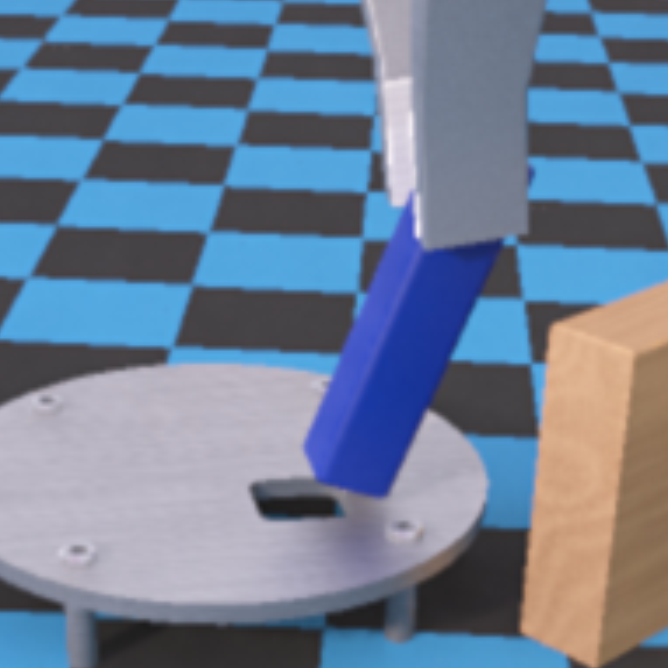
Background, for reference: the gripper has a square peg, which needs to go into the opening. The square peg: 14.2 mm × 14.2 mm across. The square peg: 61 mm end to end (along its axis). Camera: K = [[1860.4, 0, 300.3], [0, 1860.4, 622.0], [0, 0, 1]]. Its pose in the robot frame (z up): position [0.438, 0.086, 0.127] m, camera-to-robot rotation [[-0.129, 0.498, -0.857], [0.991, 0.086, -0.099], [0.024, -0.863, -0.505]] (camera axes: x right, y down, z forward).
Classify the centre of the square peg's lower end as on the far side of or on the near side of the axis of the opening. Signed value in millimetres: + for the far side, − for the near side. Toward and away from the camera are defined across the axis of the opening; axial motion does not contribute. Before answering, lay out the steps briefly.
Lower end at [343, 474], opening at [299, 498]
Gap along the axis ≈ 3.9 mm
Pushed straight in, it lands at [342, 494]
Its miss has a component of 5.0 px to the far side
Scale that way ≈ 2.57 px/mm
Offset = 5.0 / 2.57 = 1.9 mm
Final answer: 1.9

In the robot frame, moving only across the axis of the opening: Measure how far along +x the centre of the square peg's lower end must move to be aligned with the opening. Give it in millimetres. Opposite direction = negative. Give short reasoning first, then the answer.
Move right ≈ -7.4 mm, along [-0.10, 0.99, 0.00]
Move to the far side ≈ -1.9 mm, along [-0.99, -0.10, 0.00]
x: -7.4 × -0.1 + -1.9 × -0.99 = 2.6 mm
Final answer: 2.6

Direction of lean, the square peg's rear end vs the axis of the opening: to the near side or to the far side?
far side

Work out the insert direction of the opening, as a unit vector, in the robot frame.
[0.00, 0.00, -1.00]

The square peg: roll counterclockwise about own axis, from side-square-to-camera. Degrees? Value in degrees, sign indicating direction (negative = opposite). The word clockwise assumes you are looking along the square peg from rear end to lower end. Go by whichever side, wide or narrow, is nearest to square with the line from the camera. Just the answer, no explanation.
22

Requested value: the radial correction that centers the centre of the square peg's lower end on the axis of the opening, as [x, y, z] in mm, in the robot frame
[2.7, -7.2, 0.0]

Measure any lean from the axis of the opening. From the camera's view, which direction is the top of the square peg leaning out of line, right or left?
Right

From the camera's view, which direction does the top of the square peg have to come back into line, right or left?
Left
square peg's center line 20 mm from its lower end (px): [388, 373]
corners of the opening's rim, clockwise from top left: [245, 481], [335, 475], [355, 516], [262, 523]
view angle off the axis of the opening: 63°
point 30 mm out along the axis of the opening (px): [304, 335]
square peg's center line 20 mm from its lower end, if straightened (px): [347, 367]
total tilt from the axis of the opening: 20°
